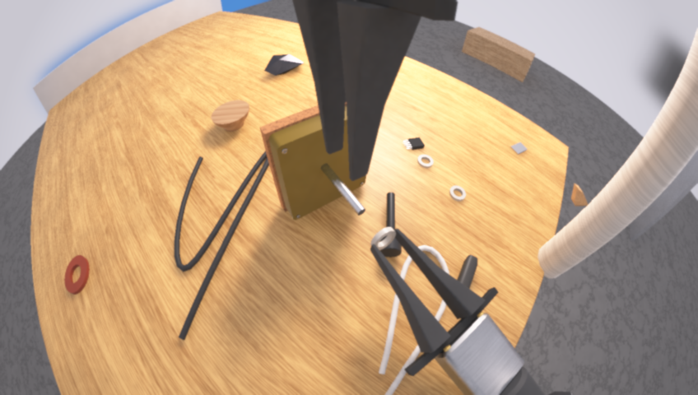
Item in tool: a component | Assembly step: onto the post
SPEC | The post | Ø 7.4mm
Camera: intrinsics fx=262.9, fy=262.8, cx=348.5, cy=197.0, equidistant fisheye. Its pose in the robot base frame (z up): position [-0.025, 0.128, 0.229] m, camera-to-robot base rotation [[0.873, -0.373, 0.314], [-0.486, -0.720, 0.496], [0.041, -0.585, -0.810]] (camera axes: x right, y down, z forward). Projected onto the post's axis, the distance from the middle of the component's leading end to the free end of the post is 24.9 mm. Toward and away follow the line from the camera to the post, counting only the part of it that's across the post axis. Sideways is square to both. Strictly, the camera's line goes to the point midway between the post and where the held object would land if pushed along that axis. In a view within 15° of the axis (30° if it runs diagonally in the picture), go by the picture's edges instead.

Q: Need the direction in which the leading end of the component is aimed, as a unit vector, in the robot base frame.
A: [-0.05, 0.99, -0.15]
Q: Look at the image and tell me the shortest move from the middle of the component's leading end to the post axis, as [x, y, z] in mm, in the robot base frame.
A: [-0.2, 0.0, 1.3]
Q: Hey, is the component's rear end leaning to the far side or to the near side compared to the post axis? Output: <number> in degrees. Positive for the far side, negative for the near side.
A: -9
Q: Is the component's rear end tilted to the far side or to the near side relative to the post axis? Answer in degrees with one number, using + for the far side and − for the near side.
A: -9
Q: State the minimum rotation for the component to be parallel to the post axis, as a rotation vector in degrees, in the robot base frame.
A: [8, 1, 2]
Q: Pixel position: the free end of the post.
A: [361, 212]
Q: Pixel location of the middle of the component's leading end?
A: [381, 237]
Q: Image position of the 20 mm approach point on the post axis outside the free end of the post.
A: [377, 231]
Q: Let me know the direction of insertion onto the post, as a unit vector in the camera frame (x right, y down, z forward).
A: [-0.56, -0.68, 0.47]
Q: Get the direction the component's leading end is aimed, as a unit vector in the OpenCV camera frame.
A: [-0.53, -0.61, 0.59]
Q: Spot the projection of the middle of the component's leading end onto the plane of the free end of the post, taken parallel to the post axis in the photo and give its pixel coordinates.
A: [361, 212]
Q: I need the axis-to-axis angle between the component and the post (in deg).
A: 9
